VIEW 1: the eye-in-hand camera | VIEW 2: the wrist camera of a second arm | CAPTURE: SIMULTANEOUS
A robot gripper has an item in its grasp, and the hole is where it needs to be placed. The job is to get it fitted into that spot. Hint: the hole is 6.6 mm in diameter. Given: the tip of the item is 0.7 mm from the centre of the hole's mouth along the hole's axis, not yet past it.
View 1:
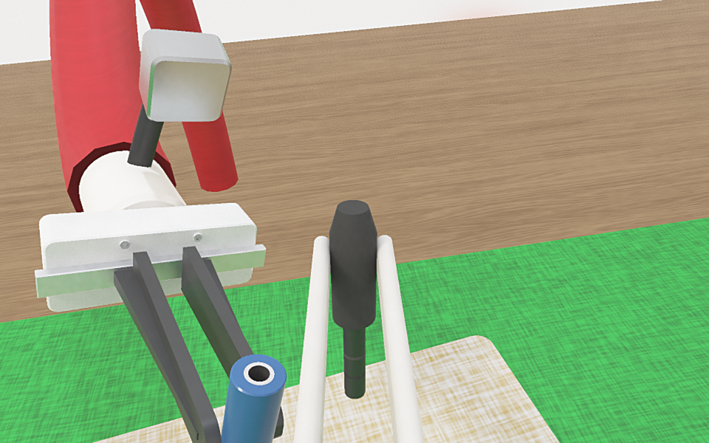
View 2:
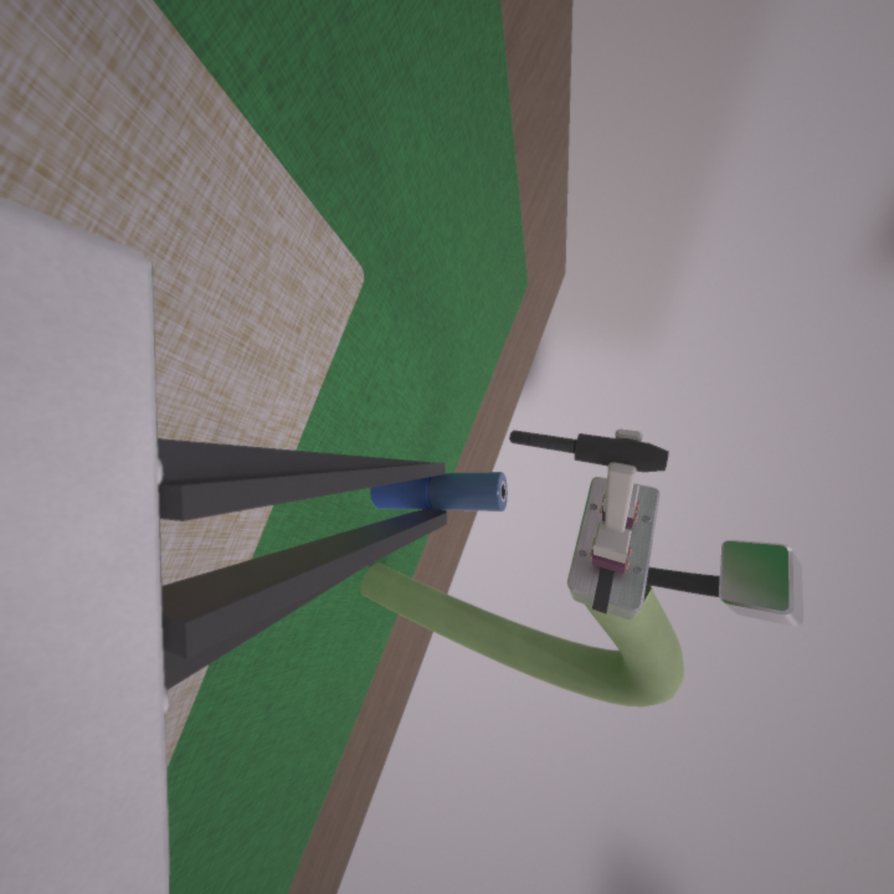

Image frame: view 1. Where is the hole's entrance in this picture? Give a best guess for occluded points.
[259, 373]
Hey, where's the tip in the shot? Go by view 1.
[354, 393]
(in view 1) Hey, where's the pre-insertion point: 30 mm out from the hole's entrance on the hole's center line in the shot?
[273, 294]
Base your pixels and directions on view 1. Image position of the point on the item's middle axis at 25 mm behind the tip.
[354, 329]
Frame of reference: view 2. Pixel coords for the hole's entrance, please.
[503, 491]
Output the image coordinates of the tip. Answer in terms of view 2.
[511, 436]
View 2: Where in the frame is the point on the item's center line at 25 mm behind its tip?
[565, 444]
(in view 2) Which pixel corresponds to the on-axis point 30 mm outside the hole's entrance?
[578, 492]
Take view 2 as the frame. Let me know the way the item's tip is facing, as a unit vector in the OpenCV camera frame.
[-0.87, -0.16, 0.47]
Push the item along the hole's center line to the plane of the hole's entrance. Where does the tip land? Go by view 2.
[509, 436]
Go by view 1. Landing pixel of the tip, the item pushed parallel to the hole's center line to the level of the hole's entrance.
[354, 394]
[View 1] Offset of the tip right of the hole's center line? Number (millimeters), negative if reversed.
29.4
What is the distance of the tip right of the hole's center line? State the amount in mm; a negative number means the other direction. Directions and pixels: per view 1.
29.4
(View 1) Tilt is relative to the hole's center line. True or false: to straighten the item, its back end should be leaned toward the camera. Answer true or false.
false
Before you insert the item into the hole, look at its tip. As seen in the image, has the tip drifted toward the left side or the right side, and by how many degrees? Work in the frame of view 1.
The right side, 13.1 degrees
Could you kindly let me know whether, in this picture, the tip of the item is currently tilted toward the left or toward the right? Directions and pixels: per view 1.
The tip is tilted toward the right.
